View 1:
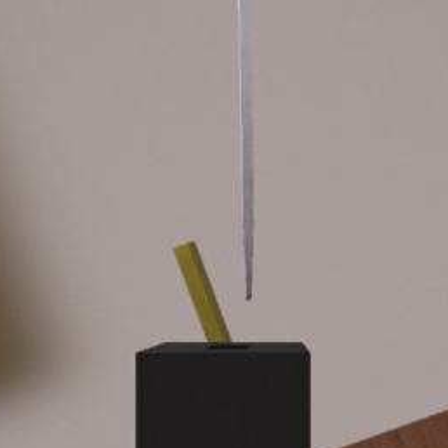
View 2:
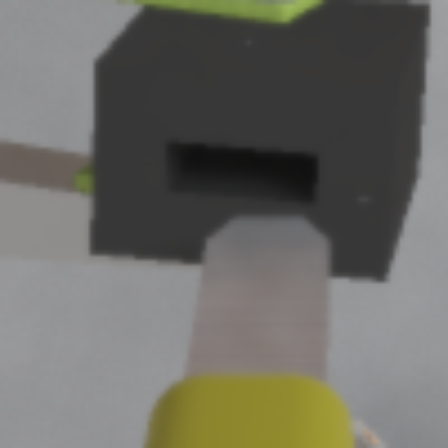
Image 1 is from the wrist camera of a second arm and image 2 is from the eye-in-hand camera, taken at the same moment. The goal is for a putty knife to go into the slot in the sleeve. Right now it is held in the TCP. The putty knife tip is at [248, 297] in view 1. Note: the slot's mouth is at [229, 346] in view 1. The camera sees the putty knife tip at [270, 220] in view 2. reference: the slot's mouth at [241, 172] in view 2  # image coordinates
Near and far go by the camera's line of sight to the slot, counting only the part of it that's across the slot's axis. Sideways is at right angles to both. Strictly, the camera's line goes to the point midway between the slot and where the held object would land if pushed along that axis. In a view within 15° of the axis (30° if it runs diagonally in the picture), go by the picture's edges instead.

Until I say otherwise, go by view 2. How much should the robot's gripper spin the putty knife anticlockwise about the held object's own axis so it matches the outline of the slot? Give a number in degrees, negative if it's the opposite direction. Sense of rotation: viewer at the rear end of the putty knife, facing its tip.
-3

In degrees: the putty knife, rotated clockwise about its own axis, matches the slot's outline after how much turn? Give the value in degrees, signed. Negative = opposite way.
3

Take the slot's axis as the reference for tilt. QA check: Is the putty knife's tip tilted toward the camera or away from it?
The tip is tilted 4° away from the camera.

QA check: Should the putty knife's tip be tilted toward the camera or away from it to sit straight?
The tip should be tilted 4° toward the camera.

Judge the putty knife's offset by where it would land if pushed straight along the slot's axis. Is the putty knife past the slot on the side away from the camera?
Yes

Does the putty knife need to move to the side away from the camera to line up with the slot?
No

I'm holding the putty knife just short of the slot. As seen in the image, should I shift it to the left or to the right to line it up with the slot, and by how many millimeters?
To the left, 4 mm

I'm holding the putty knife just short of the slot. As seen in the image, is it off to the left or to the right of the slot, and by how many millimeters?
To the right, 4 mm
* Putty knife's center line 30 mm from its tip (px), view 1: [245, 68]
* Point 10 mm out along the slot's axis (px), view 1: [229, 264]
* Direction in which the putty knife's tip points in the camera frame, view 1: [0.02, 0.99, -0.12]
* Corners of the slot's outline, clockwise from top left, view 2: [166, 141], [318, 154], [315, 204], [165, 190]
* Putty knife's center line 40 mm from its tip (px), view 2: [256, 381]
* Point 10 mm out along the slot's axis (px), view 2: [223, 205]
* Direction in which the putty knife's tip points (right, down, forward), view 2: [0.00, -0.28, 0.96]
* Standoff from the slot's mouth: 6 mm
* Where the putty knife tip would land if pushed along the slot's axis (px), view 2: [279, 199]
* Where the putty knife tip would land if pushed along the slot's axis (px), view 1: [248, 345]
